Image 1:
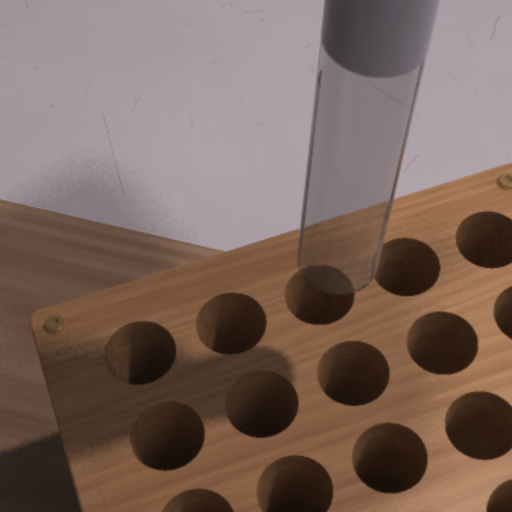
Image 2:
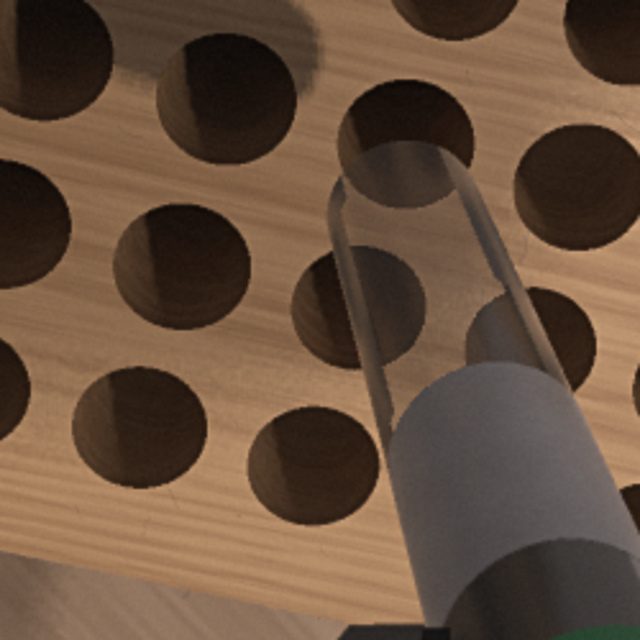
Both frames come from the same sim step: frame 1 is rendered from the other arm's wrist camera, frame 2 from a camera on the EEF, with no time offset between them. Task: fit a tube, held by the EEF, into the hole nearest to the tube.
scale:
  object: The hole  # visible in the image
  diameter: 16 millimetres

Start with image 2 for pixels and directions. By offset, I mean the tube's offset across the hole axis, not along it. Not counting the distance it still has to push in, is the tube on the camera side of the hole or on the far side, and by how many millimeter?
On the camera side, 5.9 mm.
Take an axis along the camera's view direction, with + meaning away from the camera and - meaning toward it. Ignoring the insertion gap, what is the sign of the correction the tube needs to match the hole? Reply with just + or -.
+
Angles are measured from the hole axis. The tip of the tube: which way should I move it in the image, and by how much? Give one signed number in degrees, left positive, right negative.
-7°
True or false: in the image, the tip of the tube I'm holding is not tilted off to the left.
False
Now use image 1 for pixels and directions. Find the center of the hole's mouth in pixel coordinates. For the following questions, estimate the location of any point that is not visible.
[353, 372]
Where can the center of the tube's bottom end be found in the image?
[336, 263]
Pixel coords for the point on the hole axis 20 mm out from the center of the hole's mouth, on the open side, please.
[355, 329]
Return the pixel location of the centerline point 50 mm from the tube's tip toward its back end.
[372, 54]
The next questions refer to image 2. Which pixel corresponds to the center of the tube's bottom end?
[403, 210]
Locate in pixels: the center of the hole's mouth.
[406, 144]
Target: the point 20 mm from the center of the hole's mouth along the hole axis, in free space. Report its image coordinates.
[407, 204]
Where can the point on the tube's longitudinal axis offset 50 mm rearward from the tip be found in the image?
[483, 438]
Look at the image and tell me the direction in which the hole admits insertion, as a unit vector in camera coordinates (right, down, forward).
[-0.09, -0.27, 0.96]
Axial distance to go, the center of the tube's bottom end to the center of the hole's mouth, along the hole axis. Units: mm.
37.4 mm
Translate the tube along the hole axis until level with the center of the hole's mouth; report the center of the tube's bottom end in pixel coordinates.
[400, 96]
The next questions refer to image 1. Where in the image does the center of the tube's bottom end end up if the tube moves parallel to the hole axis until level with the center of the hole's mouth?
[335, 354]
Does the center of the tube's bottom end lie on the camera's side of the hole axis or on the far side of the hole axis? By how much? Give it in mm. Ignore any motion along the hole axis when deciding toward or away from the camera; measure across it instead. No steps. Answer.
Far side, 4.2 mm
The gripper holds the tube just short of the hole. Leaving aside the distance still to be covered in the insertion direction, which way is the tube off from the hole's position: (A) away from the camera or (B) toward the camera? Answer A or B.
A
